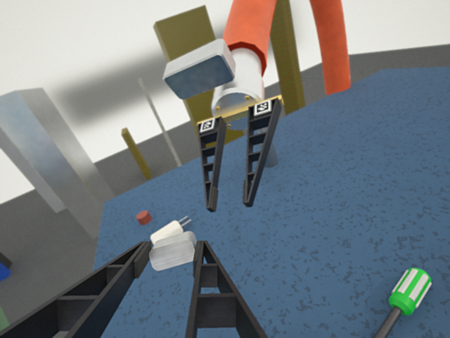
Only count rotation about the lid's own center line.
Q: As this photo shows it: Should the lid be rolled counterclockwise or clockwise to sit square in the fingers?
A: clockwise
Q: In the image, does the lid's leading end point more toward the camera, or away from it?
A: away
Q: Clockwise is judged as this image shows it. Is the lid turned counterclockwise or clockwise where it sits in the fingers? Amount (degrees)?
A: 16° counterclockwise
